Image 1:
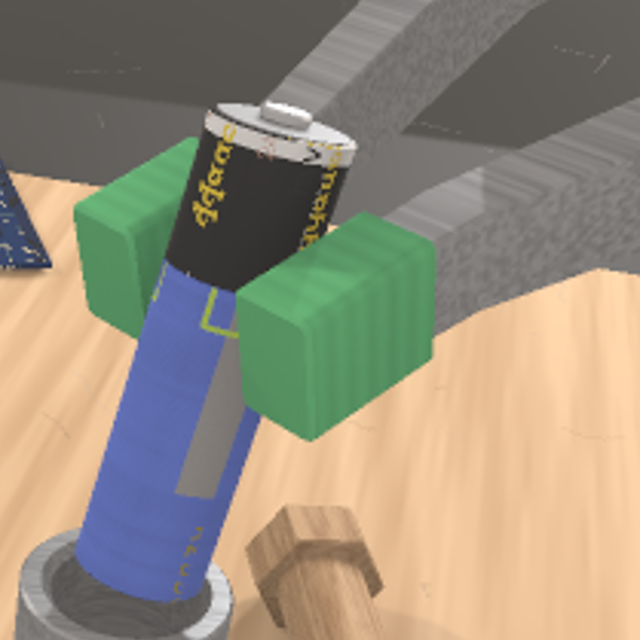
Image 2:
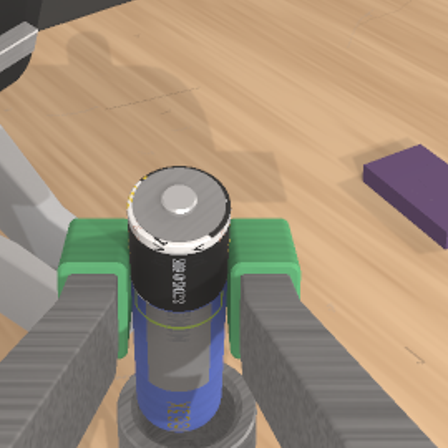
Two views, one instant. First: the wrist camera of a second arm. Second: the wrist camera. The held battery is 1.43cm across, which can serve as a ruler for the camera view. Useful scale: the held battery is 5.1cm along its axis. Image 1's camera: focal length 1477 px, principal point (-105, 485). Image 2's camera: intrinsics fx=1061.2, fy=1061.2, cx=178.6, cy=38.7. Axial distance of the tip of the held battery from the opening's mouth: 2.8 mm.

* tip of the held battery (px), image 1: (137, 569)
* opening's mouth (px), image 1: (126, 584)
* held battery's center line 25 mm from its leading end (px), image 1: (205, 362)
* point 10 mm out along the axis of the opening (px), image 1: (136, 511)
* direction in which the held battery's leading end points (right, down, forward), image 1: [-0.21, 0.88, 0.43]
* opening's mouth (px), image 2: (186, 404)
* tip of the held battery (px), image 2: (179, 393)
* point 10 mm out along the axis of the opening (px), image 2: (185, 361)
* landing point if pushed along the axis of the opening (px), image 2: (179, 405)
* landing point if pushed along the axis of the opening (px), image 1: (134, 589)
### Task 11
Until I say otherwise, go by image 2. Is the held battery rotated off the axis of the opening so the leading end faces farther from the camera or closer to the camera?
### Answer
farther
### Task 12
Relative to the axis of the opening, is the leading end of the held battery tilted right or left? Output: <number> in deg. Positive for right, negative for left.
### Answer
-1
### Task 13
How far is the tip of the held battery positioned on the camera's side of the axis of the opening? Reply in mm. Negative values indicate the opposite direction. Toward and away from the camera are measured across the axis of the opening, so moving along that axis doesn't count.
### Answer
+0.1
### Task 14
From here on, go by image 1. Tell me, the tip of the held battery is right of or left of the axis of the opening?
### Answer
right
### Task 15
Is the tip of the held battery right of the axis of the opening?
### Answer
yes
